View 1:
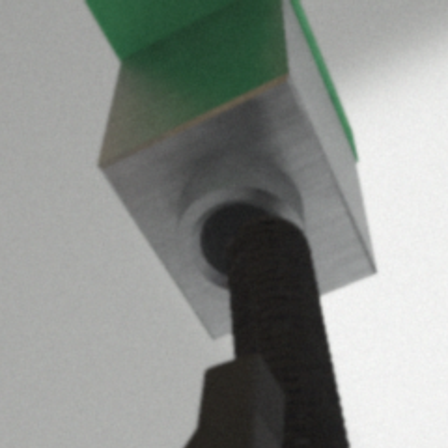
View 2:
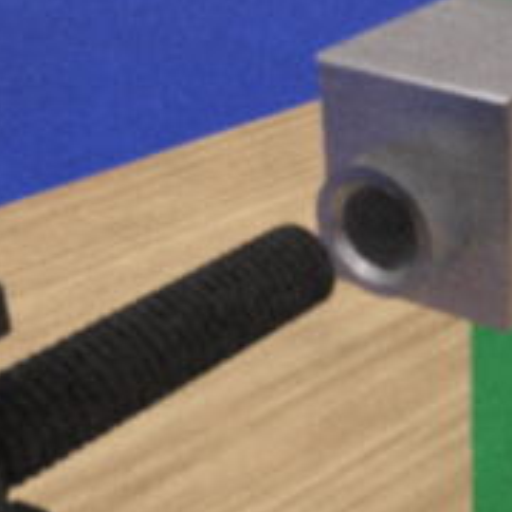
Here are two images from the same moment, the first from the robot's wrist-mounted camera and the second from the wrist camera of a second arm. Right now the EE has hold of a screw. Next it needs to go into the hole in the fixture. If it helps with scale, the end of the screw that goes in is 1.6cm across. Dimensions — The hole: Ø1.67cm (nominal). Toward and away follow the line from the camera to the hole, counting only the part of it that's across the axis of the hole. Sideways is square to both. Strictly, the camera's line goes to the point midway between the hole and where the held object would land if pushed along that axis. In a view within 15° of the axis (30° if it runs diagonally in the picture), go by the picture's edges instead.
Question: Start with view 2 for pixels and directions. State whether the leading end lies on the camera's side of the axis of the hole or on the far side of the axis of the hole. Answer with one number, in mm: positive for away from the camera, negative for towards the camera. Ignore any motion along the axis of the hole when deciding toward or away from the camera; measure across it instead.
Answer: 7

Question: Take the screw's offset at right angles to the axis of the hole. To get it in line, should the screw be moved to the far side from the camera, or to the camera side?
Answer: To the camera side, 7 mm.

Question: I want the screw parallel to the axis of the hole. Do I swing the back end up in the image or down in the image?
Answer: Down

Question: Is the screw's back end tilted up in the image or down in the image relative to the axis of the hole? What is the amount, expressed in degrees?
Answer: 2 degrees up

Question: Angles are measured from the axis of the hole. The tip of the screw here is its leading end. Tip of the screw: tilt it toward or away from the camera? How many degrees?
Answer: Away, 2°
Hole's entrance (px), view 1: [241, 247]
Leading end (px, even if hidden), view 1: [268, 253]
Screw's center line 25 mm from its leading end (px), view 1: [279, 333]
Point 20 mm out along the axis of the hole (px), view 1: [242, 307]
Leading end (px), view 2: [304, 262]
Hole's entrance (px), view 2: [372, 233]
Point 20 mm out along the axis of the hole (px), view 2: [302, 278]
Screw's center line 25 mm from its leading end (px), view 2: [200, 321]
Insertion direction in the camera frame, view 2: [0.48, -0.43, 0.77]
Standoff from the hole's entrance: 11 mm
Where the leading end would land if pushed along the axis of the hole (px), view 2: [342, 238]
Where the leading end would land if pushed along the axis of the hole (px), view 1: [267, 221]

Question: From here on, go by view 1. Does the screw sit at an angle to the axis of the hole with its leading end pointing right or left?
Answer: Left

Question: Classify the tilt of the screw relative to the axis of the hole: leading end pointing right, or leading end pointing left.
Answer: Left
